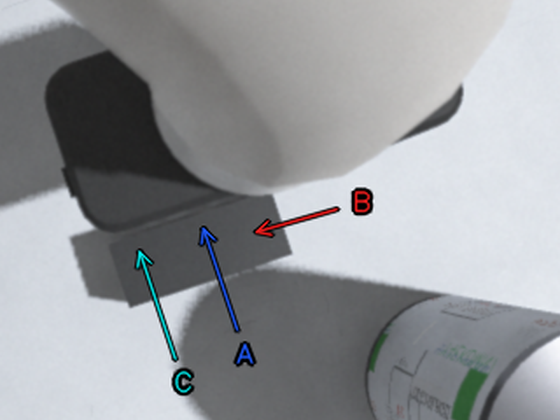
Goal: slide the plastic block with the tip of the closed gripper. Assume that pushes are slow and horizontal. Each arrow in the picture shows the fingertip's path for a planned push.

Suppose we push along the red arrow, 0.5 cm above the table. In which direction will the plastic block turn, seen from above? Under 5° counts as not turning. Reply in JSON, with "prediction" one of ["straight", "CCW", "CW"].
{"prediction": "straight"}
